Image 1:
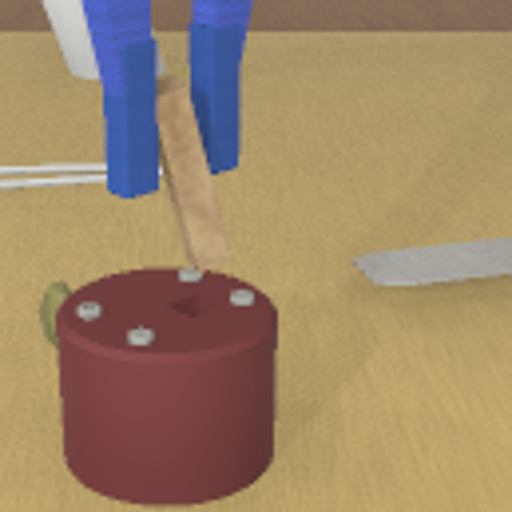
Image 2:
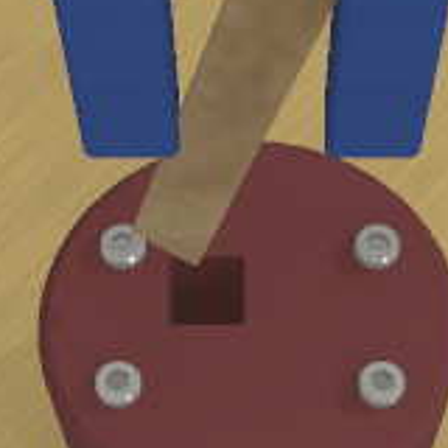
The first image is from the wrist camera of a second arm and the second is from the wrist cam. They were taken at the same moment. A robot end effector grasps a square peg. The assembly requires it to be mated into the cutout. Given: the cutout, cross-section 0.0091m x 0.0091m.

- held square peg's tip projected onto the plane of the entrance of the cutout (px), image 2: [183, 272]
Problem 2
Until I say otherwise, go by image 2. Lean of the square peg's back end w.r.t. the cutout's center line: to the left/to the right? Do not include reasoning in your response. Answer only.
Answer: right
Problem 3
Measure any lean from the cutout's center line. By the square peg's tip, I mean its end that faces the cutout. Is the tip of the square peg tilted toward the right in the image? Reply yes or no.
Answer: no
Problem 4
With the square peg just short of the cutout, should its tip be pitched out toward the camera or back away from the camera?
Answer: Out toward the camera
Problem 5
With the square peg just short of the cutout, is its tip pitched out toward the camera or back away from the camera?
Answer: Back away from the camera
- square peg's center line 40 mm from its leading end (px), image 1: [165, 95]
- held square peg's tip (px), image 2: [178, 220]
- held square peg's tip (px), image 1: [209, 258]
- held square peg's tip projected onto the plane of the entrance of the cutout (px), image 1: [209, 305]
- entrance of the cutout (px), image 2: [206, 289]
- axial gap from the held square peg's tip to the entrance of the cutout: 11.4 mm
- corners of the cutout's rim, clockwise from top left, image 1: [165, 305], [195, 294], [222, 306], [192, 317]
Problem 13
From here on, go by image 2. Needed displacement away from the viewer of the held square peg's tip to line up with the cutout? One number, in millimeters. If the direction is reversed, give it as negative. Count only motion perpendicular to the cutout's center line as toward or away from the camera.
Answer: -2.5
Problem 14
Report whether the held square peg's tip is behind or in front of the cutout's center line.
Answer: behind
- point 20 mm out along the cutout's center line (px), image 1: [193, 222]
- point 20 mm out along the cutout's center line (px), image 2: [200, 195]
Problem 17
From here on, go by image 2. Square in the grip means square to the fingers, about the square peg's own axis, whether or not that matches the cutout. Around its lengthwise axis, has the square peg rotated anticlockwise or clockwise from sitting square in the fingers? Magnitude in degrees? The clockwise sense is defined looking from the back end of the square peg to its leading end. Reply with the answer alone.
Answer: clockwise, 23°
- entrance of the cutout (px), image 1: [194, 305]
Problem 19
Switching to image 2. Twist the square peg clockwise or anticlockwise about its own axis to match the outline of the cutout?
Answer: anticlockwise
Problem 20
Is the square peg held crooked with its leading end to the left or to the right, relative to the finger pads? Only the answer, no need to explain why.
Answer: left
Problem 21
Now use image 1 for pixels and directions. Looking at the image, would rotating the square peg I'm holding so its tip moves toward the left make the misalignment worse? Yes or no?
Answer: No
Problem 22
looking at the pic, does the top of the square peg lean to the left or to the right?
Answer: left
